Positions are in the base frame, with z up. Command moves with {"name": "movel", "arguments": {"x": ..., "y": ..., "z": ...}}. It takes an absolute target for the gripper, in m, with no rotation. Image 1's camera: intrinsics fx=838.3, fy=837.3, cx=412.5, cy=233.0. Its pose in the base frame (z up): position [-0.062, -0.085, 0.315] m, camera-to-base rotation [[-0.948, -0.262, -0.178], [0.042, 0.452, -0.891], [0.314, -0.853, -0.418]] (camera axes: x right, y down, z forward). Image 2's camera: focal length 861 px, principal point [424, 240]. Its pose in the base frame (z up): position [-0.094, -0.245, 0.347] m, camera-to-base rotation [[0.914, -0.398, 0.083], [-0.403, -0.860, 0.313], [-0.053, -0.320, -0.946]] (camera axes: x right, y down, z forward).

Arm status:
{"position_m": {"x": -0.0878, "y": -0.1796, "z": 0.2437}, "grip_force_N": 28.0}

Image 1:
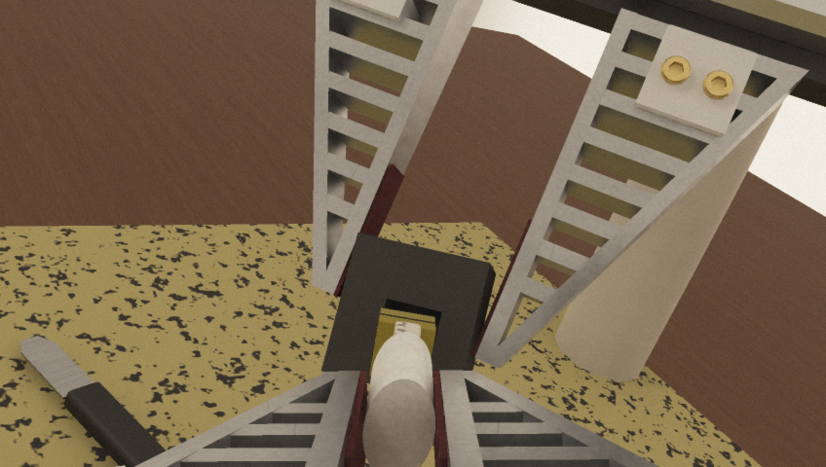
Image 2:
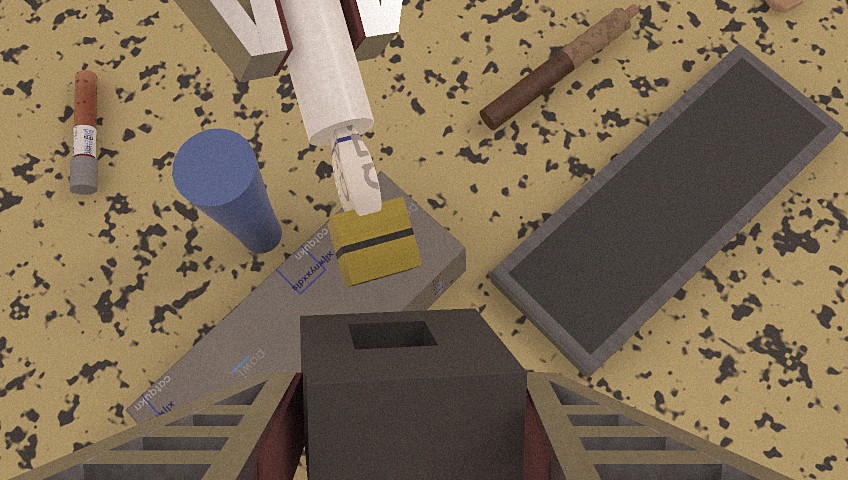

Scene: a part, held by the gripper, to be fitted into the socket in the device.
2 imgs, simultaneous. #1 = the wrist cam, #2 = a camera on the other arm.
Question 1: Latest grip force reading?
28.0 N
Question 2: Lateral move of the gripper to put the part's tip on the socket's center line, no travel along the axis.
{"name": "movel", "arguments": {"x": -0.0869, "y": -0.1805, "z": 0.2444}}
